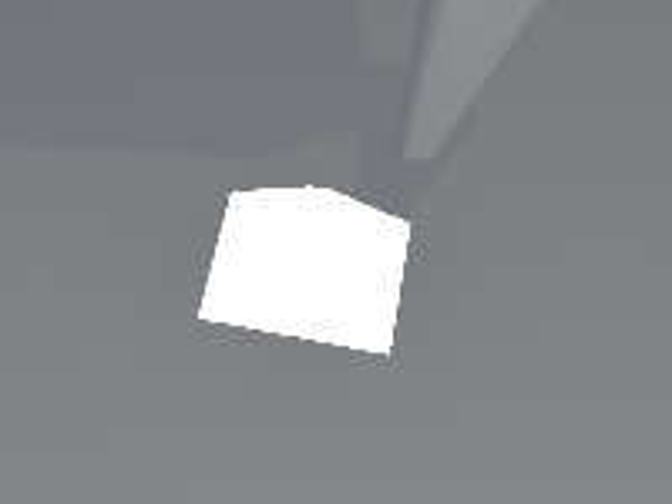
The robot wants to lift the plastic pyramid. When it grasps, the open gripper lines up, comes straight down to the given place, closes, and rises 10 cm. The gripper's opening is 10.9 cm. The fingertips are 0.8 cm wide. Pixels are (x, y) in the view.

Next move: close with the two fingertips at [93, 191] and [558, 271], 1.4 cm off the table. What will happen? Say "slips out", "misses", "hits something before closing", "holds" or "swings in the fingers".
slips out
